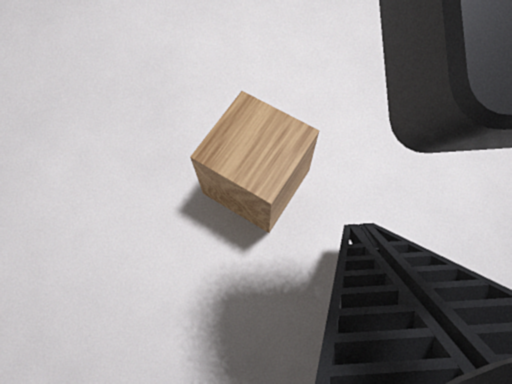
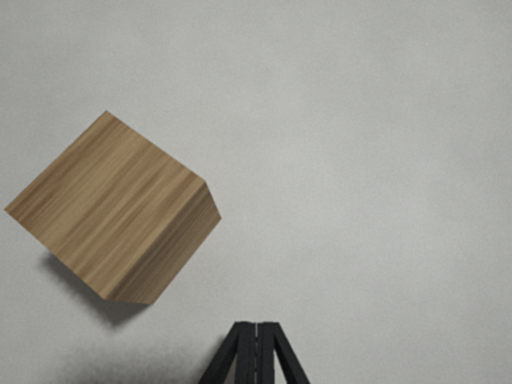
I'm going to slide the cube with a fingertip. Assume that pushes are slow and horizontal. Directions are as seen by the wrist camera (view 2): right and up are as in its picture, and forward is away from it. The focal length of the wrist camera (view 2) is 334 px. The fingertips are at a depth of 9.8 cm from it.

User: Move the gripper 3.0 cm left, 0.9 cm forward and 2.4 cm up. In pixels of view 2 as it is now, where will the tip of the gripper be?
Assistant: (162, 242)

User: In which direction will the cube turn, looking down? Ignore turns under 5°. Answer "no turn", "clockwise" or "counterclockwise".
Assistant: no turn
